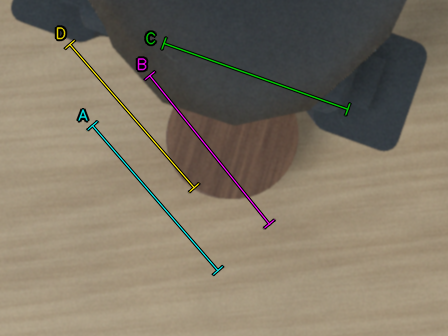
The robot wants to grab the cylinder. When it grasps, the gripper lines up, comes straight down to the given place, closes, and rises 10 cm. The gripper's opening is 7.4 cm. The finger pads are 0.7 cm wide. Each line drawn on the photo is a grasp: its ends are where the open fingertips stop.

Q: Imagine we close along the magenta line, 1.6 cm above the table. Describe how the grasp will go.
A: It's held firmly, and lifts cleanly.
